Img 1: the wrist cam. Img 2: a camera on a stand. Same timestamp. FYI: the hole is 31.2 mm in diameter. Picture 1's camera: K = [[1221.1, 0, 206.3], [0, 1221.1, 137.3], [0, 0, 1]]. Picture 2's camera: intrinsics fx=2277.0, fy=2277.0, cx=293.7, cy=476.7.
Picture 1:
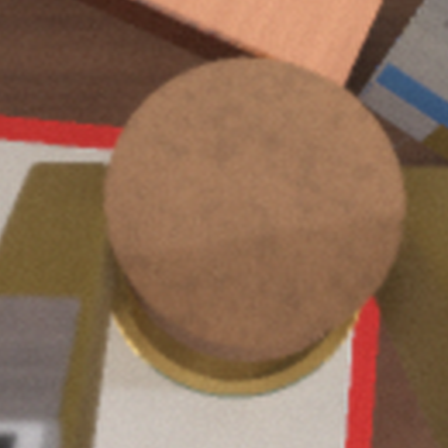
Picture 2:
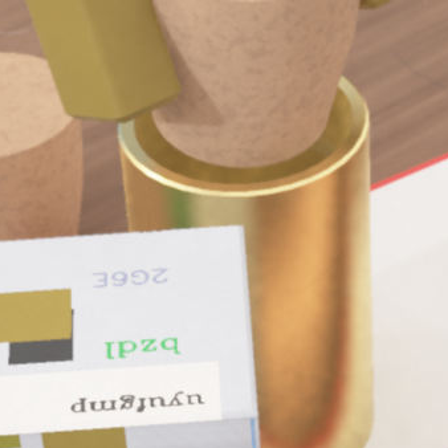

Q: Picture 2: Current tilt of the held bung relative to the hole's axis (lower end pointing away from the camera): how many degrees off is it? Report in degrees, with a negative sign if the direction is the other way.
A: 6.4
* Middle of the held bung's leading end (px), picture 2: (240, 108)
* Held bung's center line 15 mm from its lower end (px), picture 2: (243, 23)
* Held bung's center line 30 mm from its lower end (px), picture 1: (254, 200)
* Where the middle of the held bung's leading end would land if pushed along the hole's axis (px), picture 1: (237, 263)
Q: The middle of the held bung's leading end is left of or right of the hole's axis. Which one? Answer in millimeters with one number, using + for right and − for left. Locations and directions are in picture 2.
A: -0.3
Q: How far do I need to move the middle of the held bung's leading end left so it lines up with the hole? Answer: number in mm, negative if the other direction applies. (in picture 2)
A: -0.3
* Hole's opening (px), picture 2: (243, 118)
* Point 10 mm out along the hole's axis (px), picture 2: (239, 59)
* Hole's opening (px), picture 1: (235, 261)
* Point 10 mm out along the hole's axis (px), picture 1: (240, 254)
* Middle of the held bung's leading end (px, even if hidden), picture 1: (238, 262)
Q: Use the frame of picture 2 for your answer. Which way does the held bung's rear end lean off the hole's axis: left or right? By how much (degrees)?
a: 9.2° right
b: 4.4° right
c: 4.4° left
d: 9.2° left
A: b
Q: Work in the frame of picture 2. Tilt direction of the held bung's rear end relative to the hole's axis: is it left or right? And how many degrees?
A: Right, 4.4°
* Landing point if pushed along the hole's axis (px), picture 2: (241, 118)
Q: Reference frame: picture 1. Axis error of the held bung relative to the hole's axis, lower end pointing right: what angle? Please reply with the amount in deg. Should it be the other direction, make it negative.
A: 0.0
